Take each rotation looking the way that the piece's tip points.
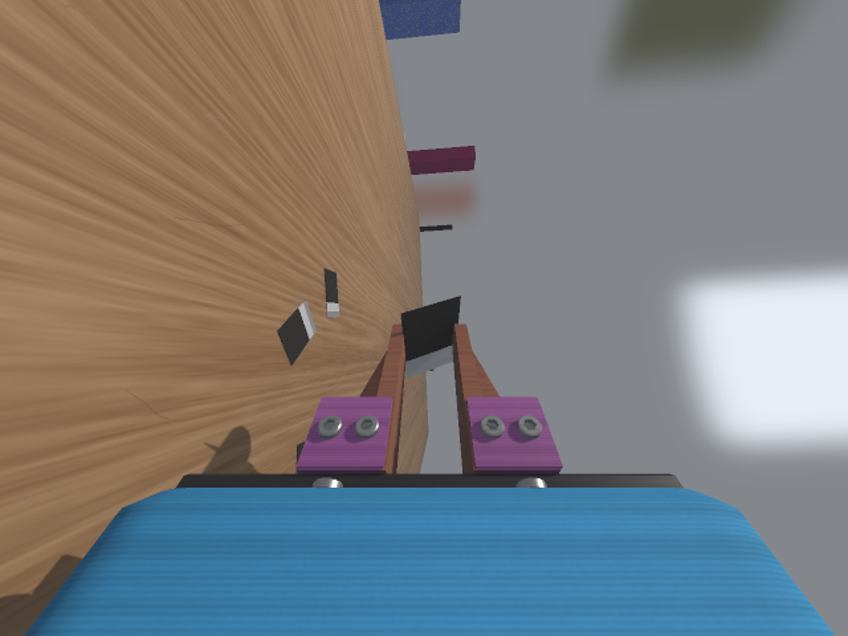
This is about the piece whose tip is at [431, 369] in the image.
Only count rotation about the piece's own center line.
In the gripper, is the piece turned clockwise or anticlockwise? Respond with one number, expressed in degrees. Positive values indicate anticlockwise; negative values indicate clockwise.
25
